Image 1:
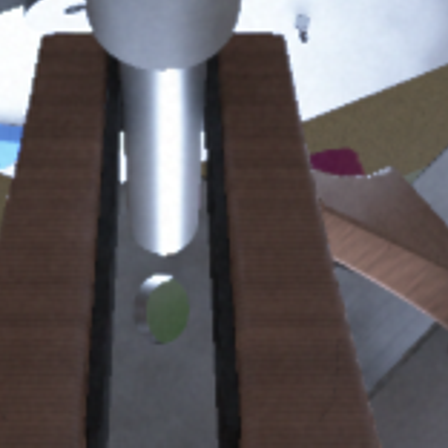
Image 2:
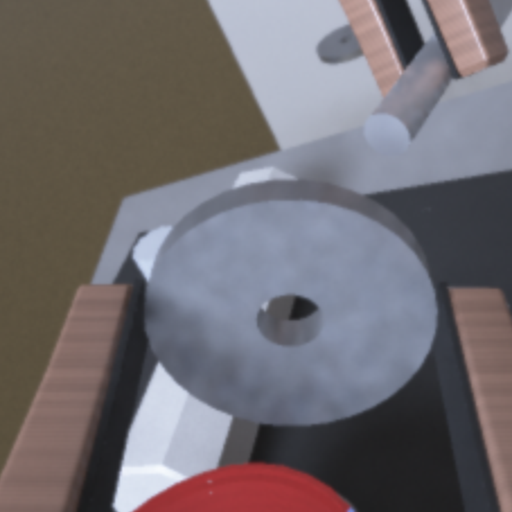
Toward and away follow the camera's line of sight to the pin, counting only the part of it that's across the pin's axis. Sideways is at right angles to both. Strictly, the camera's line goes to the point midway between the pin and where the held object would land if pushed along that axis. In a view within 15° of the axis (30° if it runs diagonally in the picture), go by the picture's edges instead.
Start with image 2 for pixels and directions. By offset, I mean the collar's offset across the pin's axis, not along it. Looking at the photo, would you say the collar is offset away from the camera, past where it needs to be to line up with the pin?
Yes
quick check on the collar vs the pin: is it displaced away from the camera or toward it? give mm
away from the camera, 1.3 mm
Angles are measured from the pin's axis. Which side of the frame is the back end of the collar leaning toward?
Right
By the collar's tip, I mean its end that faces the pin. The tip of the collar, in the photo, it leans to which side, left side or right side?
left
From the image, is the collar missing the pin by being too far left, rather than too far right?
No
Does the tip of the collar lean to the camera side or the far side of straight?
It leans to the far side, by 14°.
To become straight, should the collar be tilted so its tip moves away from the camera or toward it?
It should be tilted so its tip moves toward the camera.
